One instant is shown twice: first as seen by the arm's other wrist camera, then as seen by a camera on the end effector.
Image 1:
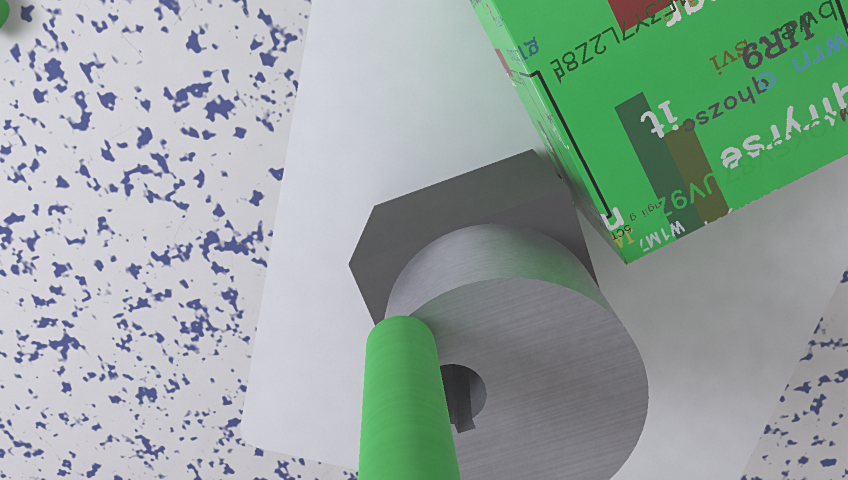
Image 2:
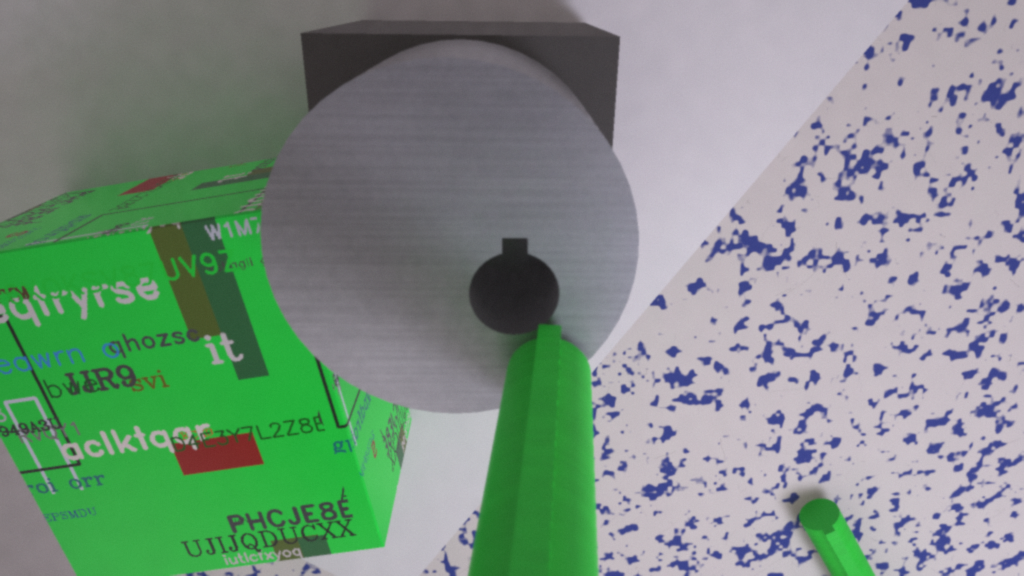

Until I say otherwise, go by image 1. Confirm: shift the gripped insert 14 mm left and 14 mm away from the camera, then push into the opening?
Not yet. That move goes the wrong way. Swing the gripped insert's tail end 5.5° left, pivoting on its leading end. Shift the gripped insert 14 mm right and 14 mm away from the camera. Then guide it straight in.
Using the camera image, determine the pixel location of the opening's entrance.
(452, 394)
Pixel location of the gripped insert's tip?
(400, 347)
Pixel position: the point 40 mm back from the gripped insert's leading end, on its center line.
(406, 441)
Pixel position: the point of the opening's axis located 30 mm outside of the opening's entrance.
(454, 470)
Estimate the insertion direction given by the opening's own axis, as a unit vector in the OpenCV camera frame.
[0.03, -0.31, 0.95]
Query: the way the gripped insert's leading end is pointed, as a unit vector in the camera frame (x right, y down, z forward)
[-0.07, -0.28, 0.96]
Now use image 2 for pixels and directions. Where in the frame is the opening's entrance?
(514, 294)
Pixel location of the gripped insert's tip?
(548, 375)
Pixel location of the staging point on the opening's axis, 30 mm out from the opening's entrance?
(516, 367)
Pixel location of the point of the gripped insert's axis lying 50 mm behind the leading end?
(536, 543)
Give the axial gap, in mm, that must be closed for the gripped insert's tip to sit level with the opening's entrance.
1 mm
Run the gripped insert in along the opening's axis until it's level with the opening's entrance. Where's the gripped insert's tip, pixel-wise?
(548, 372)
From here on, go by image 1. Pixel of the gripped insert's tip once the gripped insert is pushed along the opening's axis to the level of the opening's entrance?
(400, 345)
